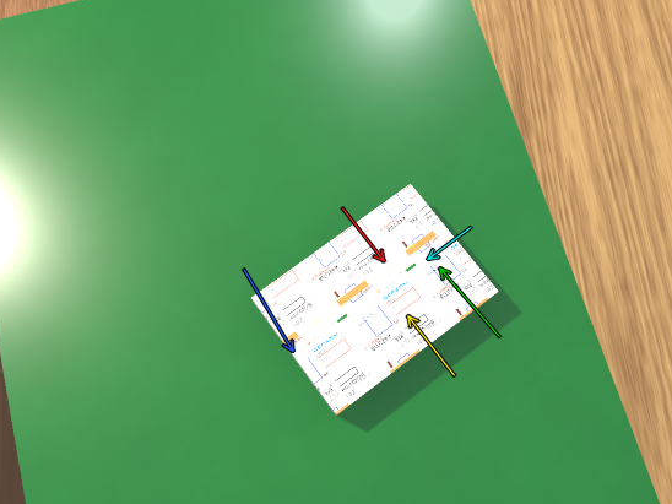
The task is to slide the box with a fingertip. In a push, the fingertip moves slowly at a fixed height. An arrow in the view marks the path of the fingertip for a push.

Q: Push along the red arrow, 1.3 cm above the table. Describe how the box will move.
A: It slides, and turns clockwise by about 20° (seen from above).

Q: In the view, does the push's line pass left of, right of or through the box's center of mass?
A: Right of it

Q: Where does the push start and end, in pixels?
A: From (342, 208) to (383, 260)
